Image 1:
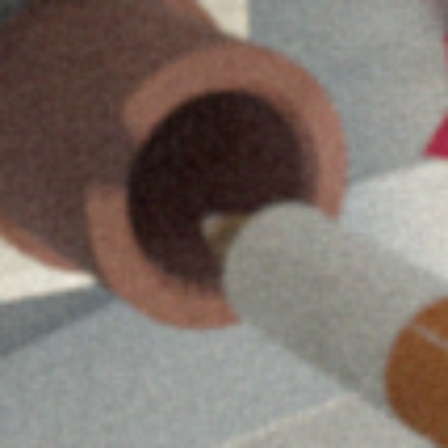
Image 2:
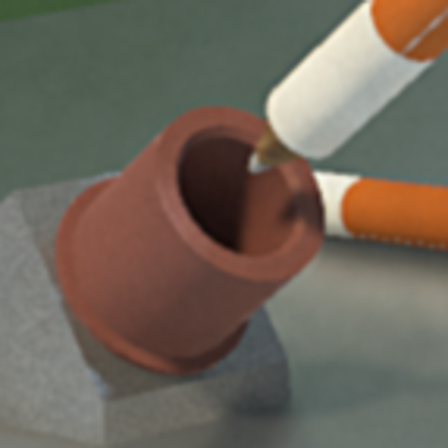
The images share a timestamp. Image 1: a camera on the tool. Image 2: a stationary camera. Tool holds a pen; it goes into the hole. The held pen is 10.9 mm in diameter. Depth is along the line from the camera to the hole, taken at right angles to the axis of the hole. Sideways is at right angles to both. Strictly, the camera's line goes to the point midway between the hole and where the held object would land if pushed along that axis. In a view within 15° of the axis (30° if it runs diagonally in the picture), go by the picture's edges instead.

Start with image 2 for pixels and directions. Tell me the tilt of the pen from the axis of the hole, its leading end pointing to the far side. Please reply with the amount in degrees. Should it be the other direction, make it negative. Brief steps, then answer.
Leading end at x=252, y=168
30 mm back along its center line: x=373, y=55
If it were straight, that would be at x=372, y=55
The difference has a component of 0.1 px to the far side
At about 5.6 px/mm, that's 0.1 / 5.6 = 0.0 mm
Its rear end leans asin(0.0 / 30) = 0° that way
So: 0

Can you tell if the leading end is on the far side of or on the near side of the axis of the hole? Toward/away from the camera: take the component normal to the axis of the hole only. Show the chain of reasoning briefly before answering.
Image 2: leading end at x=252, y=168, hole at x=241, y=192
Image 1: leading end at x=208, y=224, hole at x=221, y=190
Let g be the gap along the axis, d the offset away from image 2's camera, and s the offset downward in image 2
s ≈ -1.2 mm
In image 2 it looks 3.2 mm out along the axis: 0.68 g + 0.74 d = 3.2
In image 1 it looks 0.4 mm out along the axis: 0.53 g - 0.42 d - 0.73 s = 0.4
Solving: g = 1.5 mm, d = 3.0 mm
So: Far side

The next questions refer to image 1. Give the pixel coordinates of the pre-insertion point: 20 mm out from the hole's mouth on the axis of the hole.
x=337, y=255

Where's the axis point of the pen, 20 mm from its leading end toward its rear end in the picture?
x=323, y=292

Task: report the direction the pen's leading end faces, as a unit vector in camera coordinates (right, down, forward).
[-0.41, -0.31, 0.86]

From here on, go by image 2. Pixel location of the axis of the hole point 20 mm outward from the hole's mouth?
x=319, y=118

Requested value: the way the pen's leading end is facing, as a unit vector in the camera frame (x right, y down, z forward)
[-0.50, 0.48, 0.72]

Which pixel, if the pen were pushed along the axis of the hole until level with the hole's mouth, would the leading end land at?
x=247, y=174

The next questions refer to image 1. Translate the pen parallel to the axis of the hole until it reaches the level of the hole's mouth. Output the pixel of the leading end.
x=200, y=219

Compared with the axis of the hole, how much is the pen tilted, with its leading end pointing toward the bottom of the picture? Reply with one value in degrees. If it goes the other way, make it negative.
0

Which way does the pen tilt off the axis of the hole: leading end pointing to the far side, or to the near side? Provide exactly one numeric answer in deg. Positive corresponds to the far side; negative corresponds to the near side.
0
